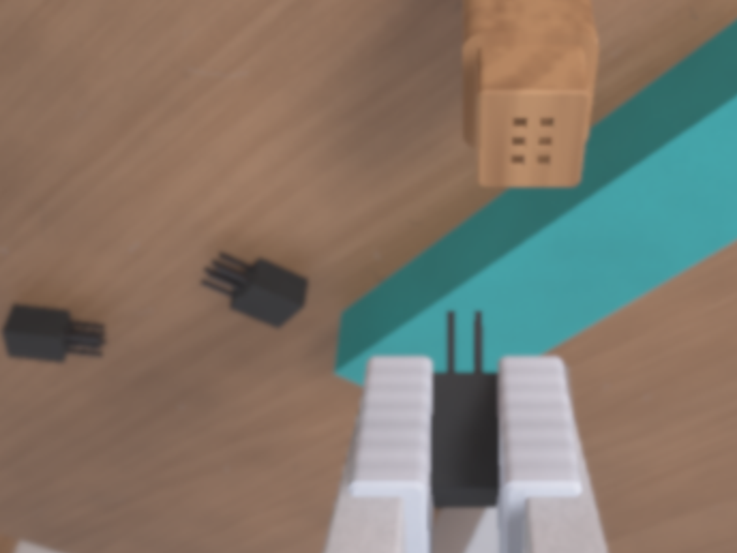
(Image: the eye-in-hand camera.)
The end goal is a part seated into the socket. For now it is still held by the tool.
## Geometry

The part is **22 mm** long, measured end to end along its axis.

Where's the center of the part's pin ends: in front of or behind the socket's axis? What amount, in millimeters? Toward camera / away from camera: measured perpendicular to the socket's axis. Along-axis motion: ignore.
16.3 mm behind
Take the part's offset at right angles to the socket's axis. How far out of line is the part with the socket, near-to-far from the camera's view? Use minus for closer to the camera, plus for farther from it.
+16.3 mm
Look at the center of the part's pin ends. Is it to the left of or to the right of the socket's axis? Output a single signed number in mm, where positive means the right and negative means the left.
-9.6
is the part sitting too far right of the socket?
no
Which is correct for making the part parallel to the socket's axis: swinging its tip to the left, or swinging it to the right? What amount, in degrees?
0°
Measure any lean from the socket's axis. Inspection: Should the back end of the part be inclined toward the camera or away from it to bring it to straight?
The back end should be inclined 13° toward the camera.
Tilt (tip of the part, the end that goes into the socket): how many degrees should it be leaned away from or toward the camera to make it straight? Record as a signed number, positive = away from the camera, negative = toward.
13°
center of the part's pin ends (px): (464, 322)
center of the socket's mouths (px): (531, 142)
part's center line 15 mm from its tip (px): (464, 438)
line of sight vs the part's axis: 68°
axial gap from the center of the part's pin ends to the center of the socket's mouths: 16.9 mm
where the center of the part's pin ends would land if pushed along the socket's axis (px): (464, 224)
